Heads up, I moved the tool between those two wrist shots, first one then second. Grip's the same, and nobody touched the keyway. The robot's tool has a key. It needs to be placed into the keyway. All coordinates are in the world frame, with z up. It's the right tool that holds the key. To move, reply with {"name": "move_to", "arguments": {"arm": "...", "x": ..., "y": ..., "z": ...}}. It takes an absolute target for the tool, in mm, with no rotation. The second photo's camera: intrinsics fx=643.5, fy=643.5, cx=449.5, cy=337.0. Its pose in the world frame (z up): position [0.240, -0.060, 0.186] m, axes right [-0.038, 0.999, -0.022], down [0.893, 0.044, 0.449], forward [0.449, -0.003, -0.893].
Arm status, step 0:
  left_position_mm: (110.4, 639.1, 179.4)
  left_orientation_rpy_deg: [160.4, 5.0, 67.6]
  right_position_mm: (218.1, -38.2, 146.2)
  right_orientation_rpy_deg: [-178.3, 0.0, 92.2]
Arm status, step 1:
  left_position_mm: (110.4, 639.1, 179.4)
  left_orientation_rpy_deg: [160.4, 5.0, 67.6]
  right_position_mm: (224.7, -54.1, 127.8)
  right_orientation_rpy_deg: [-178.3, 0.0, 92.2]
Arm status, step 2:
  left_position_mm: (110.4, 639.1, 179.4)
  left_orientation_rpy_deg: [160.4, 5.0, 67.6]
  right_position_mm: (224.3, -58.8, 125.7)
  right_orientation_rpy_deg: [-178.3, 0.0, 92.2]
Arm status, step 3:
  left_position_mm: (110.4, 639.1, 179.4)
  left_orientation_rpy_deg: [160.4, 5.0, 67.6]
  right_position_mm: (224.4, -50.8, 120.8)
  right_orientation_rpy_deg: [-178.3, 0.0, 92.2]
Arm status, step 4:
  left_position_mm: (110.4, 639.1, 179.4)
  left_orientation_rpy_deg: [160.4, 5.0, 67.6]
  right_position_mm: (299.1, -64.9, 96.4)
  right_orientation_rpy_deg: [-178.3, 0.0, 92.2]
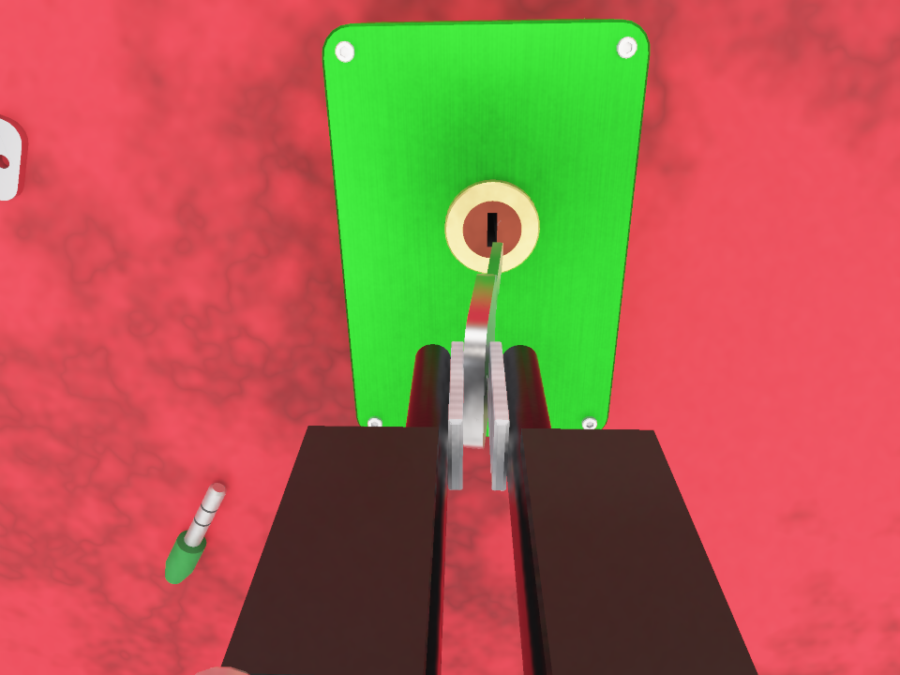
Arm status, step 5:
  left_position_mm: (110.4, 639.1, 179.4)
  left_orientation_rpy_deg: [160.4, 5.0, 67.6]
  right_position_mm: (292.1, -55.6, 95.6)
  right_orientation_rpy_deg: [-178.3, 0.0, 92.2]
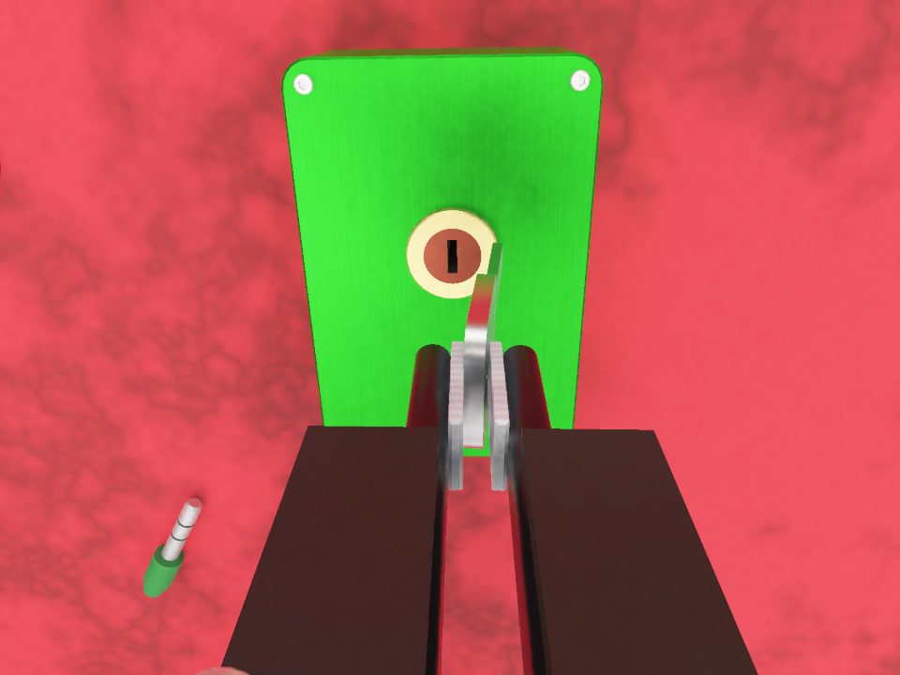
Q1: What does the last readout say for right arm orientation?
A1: [-178.3, 0.0, 92.2]
